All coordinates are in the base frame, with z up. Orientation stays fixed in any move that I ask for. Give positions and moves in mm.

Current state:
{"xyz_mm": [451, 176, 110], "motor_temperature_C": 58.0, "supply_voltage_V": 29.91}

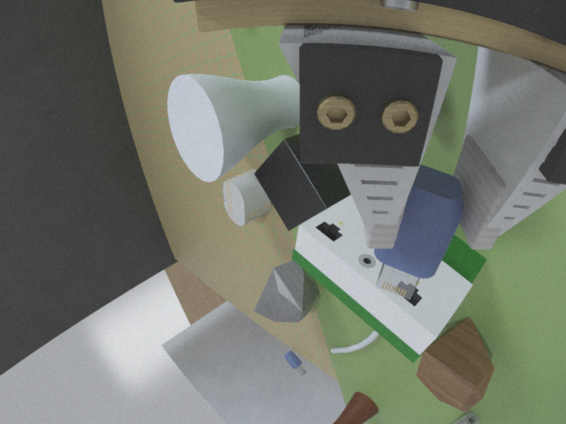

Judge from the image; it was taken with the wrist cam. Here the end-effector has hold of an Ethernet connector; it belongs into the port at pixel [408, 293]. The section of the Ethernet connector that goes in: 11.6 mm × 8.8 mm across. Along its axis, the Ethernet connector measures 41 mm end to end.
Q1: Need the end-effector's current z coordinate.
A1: 110 mm
